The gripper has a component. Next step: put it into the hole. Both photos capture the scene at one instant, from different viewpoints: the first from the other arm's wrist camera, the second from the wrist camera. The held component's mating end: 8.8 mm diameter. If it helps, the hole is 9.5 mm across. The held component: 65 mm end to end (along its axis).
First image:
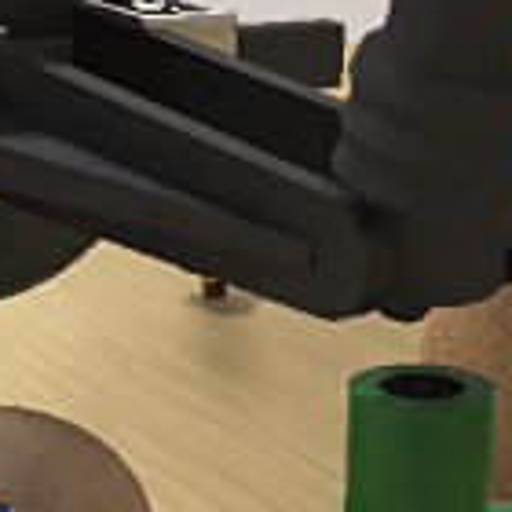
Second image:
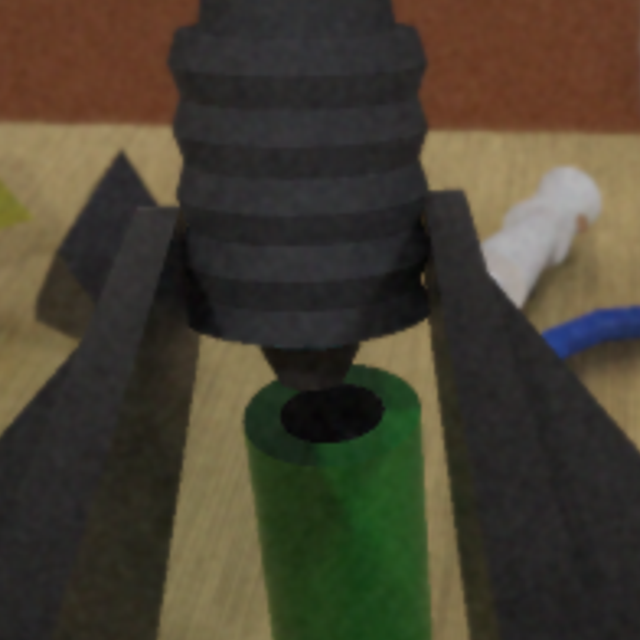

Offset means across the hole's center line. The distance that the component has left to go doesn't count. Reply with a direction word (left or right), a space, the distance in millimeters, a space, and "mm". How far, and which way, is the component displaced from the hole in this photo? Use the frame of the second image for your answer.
left 2 mm
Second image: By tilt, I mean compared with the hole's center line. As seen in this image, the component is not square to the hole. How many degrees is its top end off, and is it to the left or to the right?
3 degrees, to the right
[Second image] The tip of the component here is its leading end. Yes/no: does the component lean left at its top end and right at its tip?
no
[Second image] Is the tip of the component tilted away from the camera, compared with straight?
No
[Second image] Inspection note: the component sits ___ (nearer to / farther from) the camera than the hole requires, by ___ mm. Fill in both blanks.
Nearer to, 5 mm
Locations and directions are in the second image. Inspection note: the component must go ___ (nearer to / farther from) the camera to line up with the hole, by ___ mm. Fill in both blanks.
Farther from, 5 mm
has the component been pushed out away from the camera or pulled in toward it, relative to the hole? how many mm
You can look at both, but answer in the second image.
pulled in toward the camera, 5 mm
